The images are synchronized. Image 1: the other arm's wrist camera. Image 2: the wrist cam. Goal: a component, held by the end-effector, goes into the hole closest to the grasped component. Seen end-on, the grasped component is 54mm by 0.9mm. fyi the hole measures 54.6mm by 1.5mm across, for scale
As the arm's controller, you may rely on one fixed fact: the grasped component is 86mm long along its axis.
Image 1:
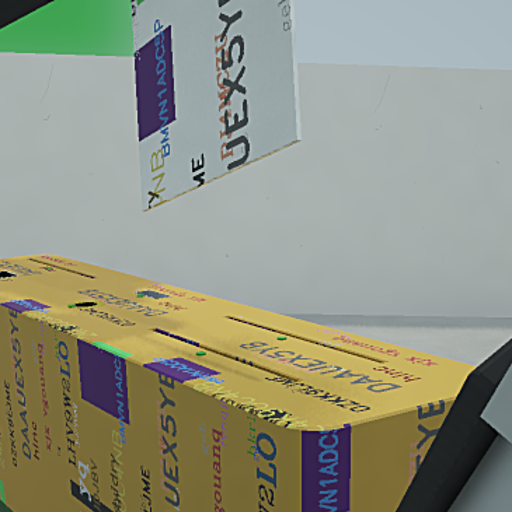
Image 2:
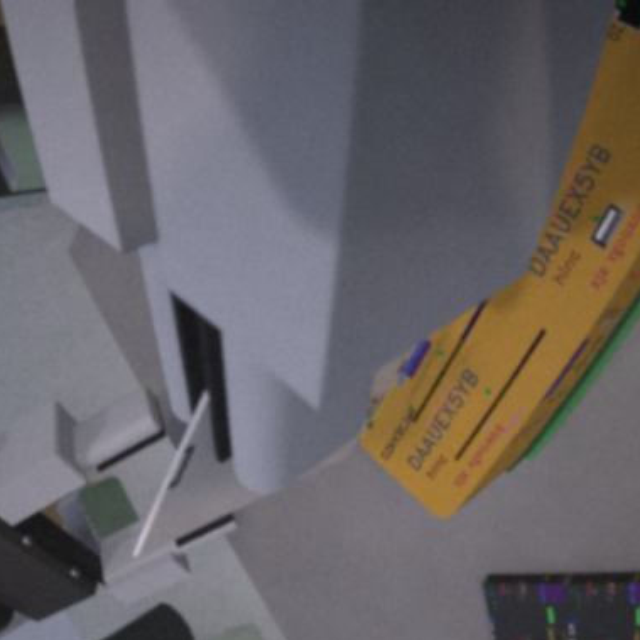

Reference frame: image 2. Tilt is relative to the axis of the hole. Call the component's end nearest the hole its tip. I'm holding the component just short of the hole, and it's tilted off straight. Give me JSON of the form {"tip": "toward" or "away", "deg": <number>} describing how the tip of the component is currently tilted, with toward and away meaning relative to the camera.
{"tip": "away", "deg": 18}
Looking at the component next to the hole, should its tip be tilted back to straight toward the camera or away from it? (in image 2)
Its tip should be tilted back toward the camera.
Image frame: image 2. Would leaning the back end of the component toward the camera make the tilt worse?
Yes
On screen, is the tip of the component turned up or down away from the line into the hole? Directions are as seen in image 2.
down
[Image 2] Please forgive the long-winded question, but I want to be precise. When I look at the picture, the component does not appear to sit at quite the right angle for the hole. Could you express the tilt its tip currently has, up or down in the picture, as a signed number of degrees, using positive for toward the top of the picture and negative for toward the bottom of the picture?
-3°
